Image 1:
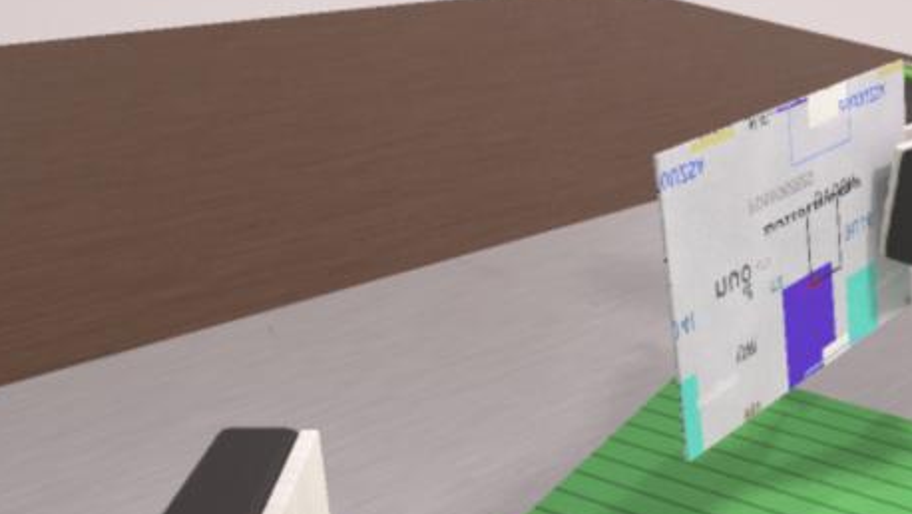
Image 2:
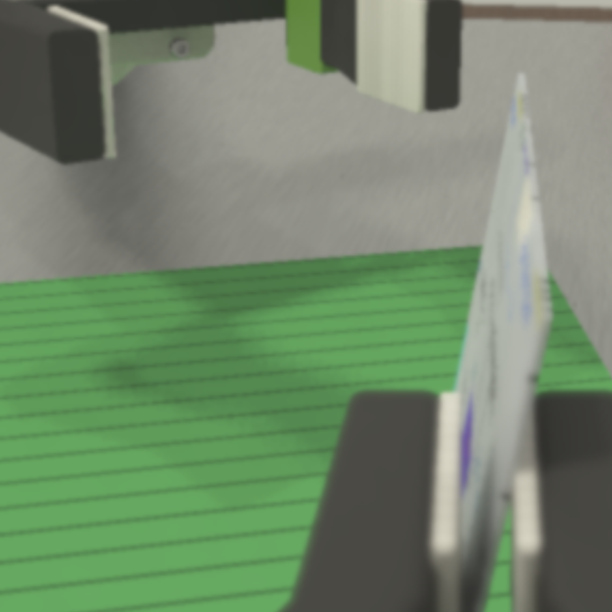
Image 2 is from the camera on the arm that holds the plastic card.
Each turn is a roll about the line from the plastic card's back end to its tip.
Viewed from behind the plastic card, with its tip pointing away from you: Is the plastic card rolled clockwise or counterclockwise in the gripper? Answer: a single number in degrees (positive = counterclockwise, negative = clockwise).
-11

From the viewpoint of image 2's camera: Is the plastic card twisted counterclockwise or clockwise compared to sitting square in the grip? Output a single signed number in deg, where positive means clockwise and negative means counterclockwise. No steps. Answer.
11

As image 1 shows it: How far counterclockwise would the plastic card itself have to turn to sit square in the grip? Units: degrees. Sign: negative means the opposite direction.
-11
